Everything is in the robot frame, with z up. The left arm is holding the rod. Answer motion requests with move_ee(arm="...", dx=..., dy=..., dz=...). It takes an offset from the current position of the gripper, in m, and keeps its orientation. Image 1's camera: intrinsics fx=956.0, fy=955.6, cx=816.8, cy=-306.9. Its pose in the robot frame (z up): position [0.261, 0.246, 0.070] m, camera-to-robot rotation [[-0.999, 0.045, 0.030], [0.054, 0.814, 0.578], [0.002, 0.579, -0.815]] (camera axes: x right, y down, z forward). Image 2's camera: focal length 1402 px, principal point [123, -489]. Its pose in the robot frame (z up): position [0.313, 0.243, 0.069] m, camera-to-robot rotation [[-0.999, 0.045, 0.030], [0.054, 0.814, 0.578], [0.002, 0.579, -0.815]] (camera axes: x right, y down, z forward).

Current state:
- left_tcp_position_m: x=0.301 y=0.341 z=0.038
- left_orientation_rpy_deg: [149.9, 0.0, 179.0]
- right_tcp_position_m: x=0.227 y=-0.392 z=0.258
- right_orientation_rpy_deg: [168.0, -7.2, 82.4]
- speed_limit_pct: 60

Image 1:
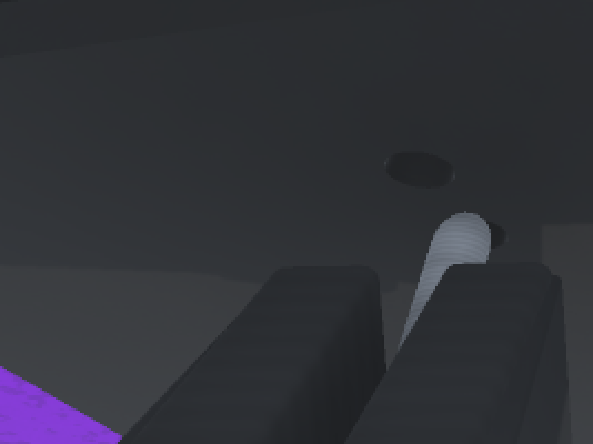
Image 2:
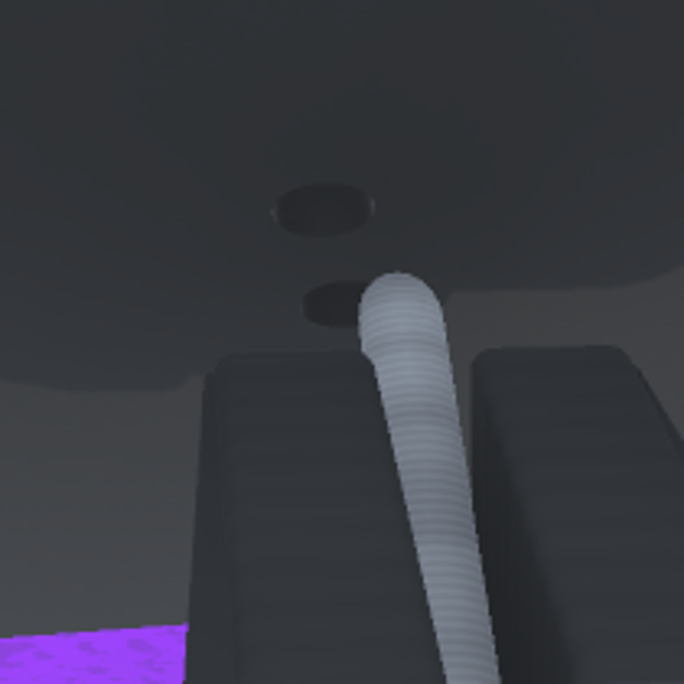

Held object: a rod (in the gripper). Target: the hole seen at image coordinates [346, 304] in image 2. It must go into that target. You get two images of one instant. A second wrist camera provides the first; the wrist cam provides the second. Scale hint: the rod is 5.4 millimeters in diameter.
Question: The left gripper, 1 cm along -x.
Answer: move_ee(arm="left", dx=-0.010, dy=0.000, dz=0.000)
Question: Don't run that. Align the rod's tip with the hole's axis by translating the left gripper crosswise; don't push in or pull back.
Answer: move_ee(arm="left", dx=0.003, dy=0.009, dz=0.000)
